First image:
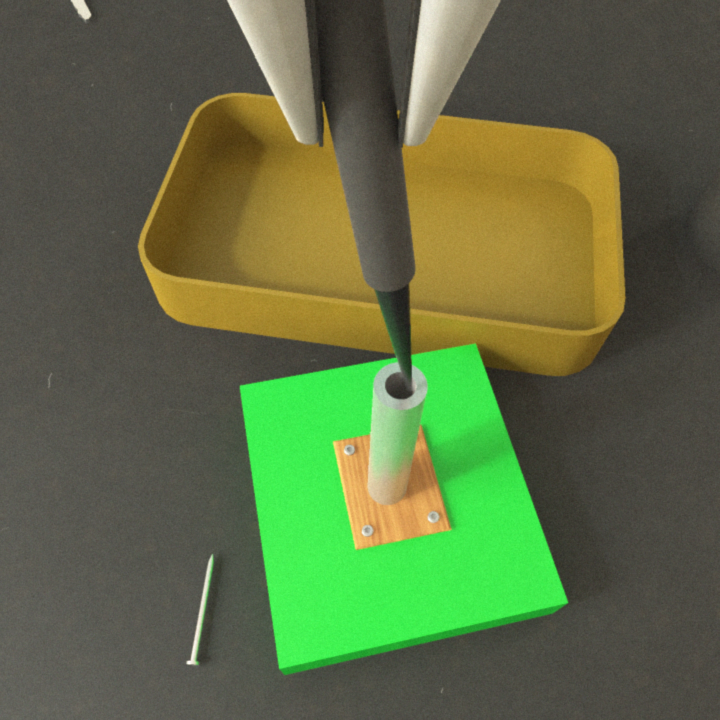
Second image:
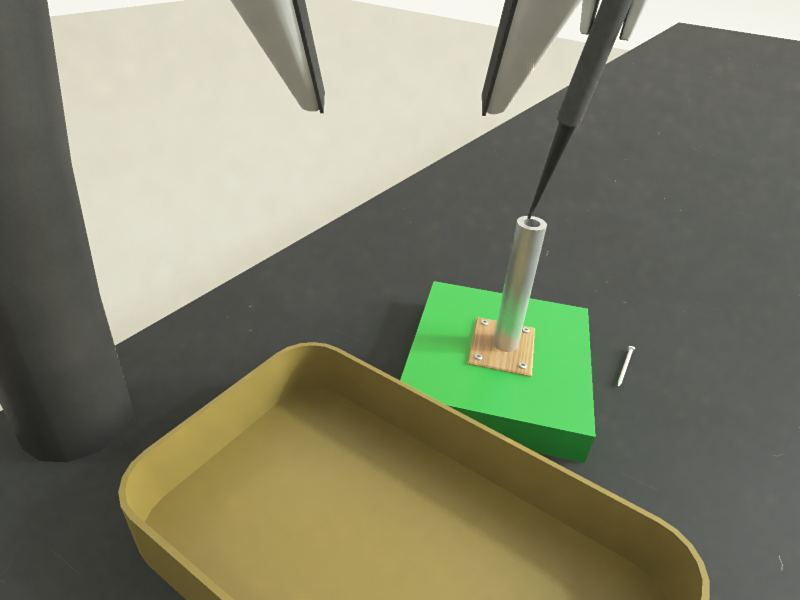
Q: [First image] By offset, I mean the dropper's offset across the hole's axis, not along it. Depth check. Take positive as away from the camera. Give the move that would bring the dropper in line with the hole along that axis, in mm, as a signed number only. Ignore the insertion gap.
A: +1.2
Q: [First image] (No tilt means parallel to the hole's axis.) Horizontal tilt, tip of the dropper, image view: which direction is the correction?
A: Left
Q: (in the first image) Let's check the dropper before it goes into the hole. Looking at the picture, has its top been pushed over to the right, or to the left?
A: Left
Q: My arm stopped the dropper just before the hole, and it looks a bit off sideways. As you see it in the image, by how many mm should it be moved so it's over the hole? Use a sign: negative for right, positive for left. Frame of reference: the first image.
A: +2.6 mm
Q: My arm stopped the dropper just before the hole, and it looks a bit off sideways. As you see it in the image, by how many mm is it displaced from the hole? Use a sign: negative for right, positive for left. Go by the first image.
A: -2.6 mm
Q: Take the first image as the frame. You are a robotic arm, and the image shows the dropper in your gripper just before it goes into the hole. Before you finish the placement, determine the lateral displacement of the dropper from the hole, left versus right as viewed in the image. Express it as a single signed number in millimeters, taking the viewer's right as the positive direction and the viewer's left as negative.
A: +2.6 mm
